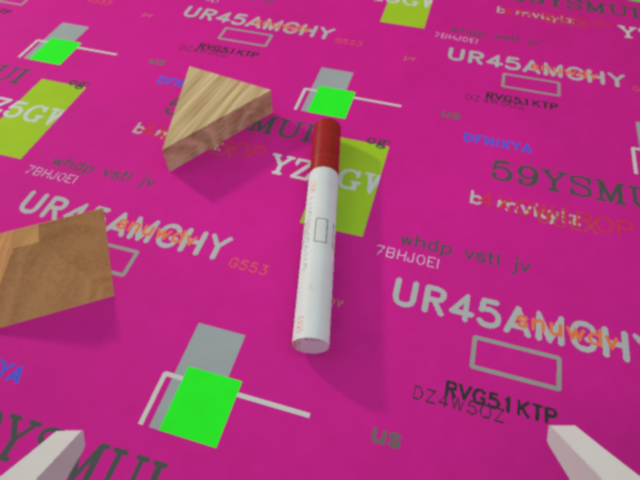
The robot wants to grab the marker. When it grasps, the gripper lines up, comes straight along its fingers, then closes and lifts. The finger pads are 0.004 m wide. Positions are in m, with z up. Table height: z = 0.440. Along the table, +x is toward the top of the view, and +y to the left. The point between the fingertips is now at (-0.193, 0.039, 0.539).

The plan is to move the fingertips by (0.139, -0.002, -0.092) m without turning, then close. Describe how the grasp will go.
It's held firmly, and lifts cleanly.

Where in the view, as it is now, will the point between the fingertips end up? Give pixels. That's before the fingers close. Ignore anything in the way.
(321, 211)
